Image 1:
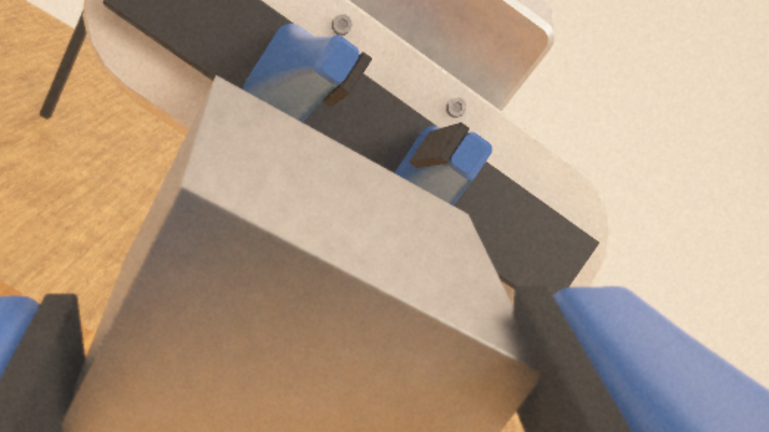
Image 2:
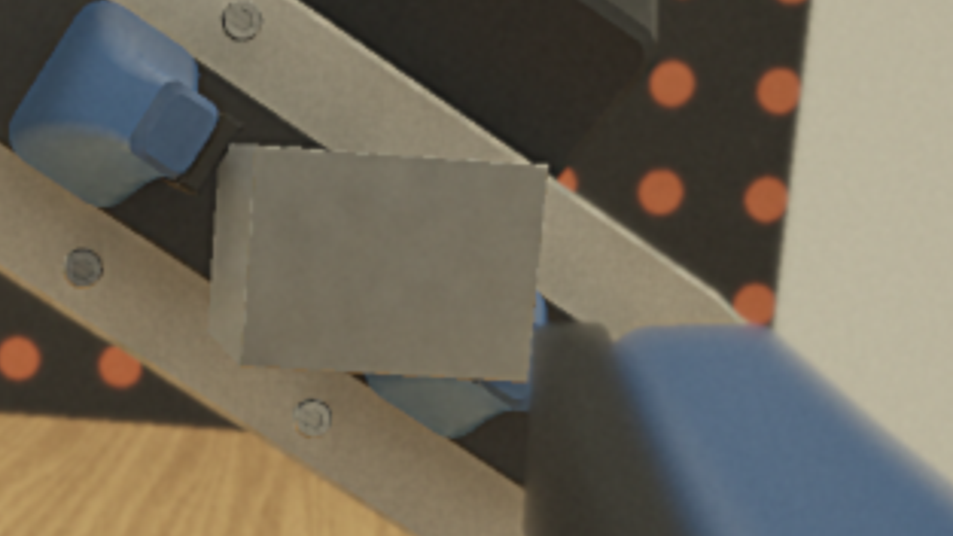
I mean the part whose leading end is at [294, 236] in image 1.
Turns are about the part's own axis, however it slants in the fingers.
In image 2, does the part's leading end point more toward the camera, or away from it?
toward
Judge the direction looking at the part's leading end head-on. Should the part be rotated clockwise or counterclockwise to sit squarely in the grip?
clockwise
